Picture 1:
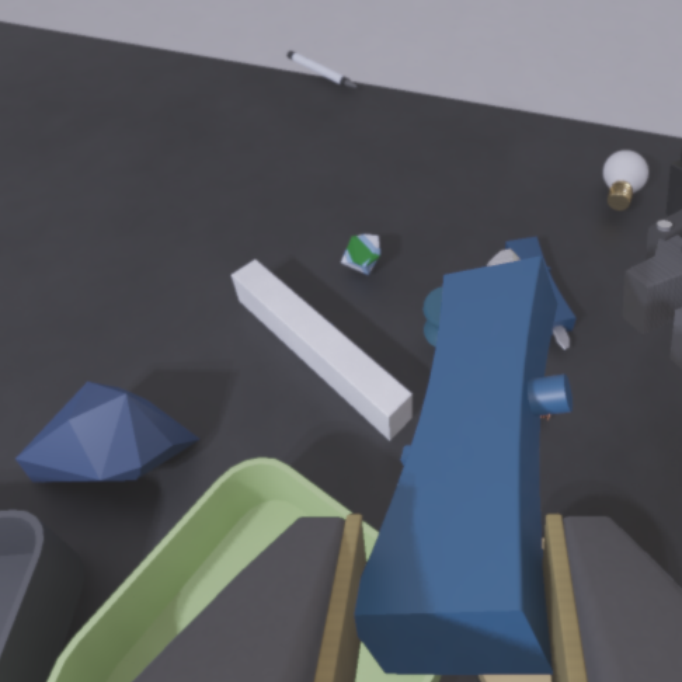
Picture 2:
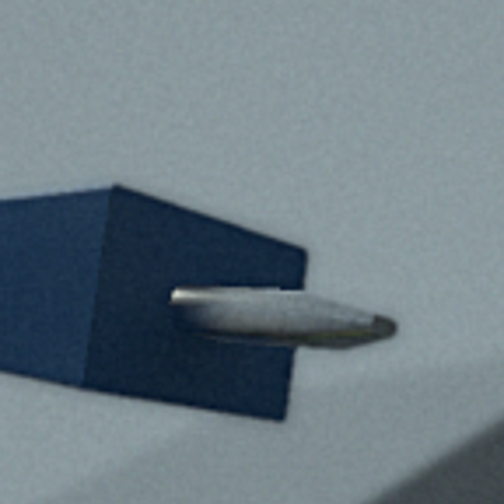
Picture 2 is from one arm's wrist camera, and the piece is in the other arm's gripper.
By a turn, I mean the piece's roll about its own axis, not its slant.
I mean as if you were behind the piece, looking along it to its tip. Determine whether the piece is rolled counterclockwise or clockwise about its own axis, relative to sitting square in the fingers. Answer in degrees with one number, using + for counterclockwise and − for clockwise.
19
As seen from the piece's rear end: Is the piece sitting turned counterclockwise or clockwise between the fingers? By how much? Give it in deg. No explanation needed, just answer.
counterclockwise, 19 deg
